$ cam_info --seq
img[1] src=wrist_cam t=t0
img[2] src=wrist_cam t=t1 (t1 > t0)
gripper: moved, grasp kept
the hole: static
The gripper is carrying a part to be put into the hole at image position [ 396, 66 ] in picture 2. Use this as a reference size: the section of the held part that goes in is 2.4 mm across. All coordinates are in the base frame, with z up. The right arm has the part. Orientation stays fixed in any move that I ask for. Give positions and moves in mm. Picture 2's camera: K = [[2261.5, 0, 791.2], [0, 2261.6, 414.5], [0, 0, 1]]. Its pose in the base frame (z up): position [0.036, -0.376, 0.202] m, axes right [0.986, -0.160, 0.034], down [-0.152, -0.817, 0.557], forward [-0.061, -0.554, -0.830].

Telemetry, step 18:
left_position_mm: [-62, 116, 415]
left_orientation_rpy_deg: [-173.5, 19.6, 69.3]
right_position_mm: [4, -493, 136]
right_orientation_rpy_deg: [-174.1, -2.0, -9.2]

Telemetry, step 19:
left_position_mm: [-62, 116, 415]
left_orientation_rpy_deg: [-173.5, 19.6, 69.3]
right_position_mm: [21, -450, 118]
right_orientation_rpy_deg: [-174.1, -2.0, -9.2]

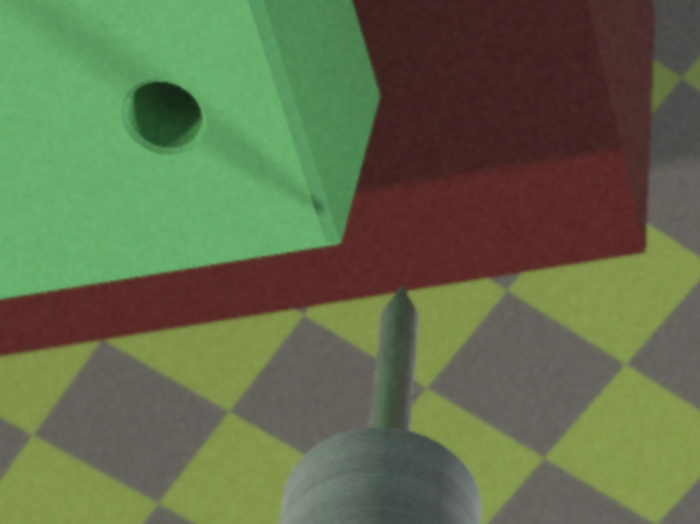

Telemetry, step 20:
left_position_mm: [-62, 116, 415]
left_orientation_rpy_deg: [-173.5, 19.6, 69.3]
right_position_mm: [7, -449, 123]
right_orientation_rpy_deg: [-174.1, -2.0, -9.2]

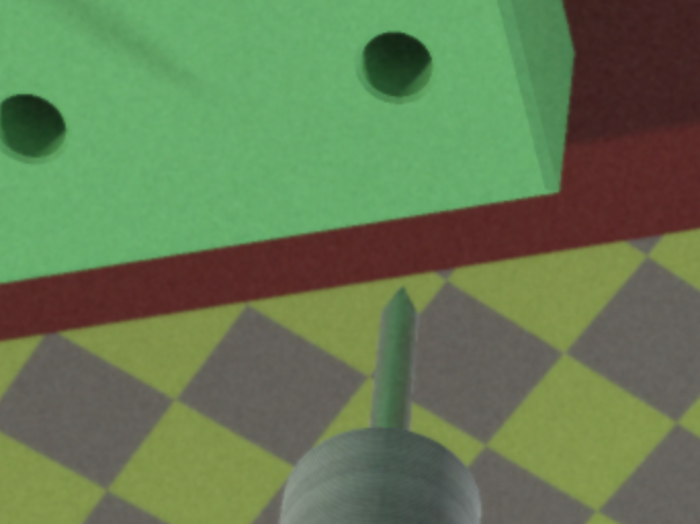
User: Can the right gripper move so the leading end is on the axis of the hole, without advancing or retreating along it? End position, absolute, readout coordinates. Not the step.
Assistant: [9, -437, 123]
